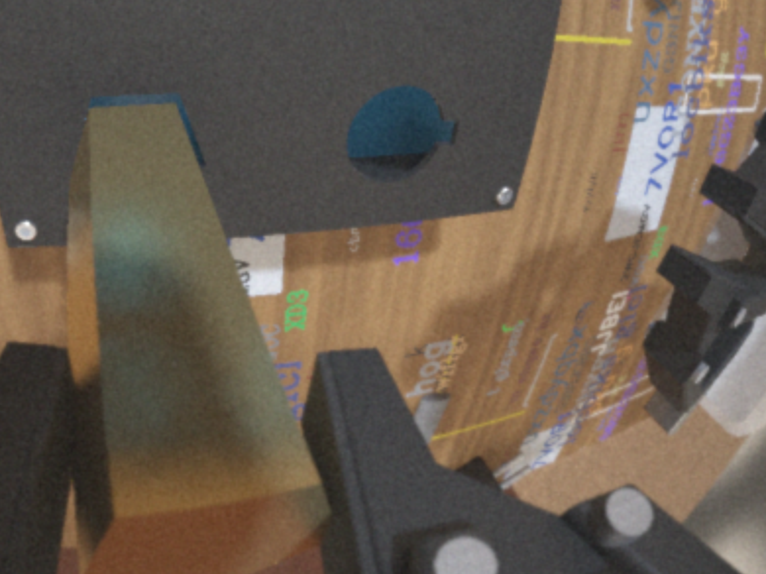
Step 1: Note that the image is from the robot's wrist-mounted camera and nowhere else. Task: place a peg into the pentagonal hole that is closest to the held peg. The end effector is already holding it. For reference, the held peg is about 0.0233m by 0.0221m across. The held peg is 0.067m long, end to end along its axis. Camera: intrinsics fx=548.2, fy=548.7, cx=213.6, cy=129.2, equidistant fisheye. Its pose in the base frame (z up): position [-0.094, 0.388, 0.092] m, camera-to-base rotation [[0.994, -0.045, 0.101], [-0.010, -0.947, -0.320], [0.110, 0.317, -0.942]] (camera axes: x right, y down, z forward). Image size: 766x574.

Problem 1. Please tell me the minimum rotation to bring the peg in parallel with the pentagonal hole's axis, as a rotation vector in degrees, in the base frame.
[-1, -6, -1]
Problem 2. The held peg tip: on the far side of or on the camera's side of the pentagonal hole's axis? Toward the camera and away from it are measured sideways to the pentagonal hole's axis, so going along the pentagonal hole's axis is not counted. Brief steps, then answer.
Leading end at (134, 157), pentagonal hole at (138, 149)
Gap along the axis ≈ 12.0 mm
Pushed straight in, it lands at (135, 128)
Its miss has a component of 20.8 px towards the camera
Scale that way ≈ 4.6 px/mm
Offset = 20.8 / 4.6 = 4.5 mm
Answer: Camera's side
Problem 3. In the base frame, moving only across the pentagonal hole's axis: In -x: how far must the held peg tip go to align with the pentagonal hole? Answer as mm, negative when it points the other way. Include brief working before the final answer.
Move right ≈ 0.7 mm, along [1.00, -0.09, -0.01]
Move away from the camera ≈ 4.5 mm, along [-0.09, -0.99, -0.12]
x: 0.7 × 1.0 + 4.5 × -0.09 = 0.3 mm
Answer: -0.3
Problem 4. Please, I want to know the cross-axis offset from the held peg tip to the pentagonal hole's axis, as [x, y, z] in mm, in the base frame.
[0.3, -4.5, -0.5]
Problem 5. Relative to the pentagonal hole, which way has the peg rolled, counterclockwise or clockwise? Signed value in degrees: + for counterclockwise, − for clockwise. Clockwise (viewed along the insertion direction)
-2
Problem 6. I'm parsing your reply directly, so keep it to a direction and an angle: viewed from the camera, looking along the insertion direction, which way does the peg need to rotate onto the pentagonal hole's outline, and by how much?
counterclockwise 2°
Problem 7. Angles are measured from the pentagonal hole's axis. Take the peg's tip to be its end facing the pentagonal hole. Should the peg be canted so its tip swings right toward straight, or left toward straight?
Right
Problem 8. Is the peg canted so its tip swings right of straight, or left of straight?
Left
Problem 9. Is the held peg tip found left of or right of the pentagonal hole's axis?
Left
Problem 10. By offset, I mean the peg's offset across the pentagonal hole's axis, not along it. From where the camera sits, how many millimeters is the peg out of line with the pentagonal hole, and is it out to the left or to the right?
0.7 mm, to the left
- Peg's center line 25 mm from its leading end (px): (149, 246)
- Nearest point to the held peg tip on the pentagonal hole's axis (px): (137, 180)
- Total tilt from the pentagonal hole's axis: 6 degrees
